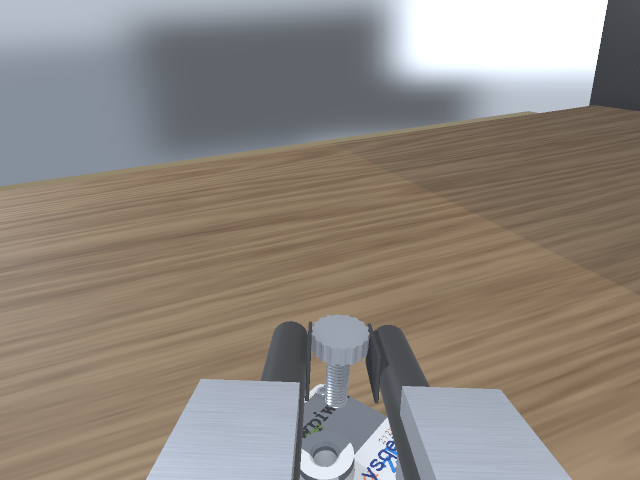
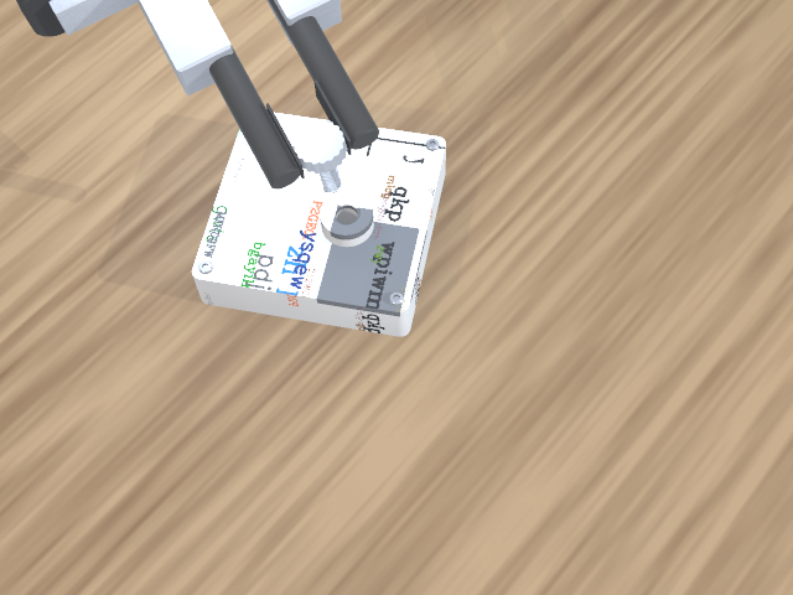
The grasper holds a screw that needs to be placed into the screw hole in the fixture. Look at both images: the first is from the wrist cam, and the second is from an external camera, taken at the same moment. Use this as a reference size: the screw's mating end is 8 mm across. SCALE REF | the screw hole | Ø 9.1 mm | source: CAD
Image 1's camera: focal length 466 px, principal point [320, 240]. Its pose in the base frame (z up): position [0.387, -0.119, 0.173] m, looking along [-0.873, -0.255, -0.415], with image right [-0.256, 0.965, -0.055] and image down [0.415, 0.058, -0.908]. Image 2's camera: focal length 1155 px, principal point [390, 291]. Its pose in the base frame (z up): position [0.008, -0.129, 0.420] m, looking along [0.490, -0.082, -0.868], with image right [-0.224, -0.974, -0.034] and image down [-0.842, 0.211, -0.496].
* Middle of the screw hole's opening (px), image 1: [324, 453]
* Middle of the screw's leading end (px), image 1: [335, 400]
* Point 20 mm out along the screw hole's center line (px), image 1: [322, 413]
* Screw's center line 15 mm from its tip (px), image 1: [338, 366]
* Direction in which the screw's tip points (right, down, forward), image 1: [-0.04, 0.91, 0.42]
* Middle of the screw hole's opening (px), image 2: [346, 212]
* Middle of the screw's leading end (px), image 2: [331, 185]
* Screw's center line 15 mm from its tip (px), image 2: [325, 164]
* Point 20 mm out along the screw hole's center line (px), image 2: [342, 184]
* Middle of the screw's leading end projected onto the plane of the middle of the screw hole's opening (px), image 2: [336, 220]
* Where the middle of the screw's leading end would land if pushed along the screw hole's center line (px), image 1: [338, 450]
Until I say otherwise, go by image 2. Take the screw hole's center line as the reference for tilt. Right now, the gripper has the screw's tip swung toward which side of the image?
Right
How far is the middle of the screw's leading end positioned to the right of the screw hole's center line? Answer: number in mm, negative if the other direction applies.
-4.4
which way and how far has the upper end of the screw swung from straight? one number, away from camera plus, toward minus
-2°
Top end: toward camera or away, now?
toward
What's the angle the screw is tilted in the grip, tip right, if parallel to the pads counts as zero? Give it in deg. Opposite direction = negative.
0
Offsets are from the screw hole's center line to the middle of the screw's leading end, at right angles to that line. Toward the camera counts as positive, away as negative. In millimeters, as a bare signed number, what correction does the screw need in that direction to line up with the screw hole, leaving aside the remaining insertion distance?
-3.0
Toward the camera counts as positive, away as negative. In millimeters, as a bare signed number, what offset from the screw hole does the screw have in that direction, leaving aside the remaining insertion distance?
3.0
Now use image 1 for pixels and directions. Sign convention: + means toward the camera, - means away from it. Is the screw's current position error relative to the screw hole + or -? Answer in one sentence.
The error is -.
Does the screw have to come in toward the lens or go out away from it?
in
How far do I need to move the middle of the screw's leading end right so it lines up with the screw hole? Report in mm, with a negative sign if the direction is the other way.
-5.2
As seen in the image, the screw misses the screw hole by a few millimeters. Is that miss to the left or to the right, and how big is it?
To the right, 5.2 mm
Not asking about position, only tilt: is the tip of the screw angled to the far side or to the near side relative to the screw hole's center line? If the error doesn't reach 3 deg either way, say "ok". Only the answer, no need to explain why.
ok
